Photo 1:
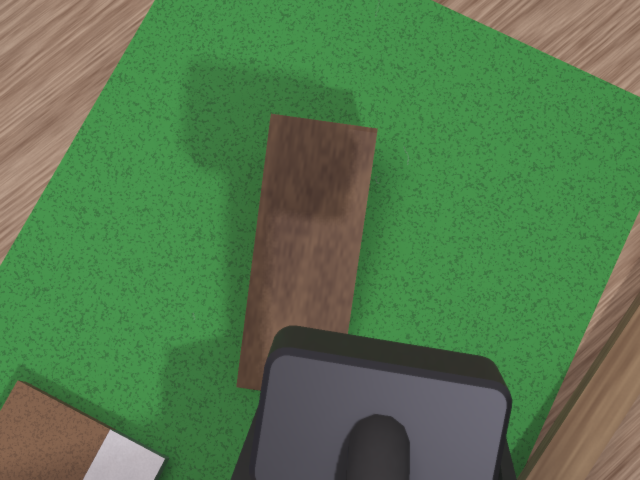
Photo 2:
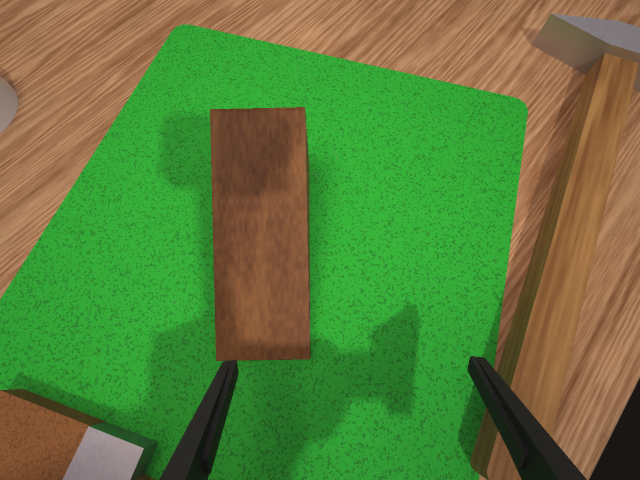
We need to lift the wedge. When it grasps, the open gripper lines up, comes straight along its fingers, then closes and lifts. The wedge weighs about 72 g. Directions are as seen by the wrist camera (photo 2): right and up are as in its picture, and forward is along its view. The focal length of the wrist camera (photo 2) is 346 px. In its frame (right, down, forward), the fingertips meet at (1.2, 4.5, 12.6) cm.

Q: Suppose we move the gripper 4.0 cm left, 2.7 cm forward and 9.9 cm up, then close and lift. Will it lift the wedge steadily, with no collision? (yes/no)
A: no

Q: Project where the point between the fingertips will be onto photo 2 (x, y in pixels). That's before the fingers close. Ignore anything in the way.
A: (257, 120)

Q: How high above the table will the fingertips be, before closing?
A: 5.0 cm
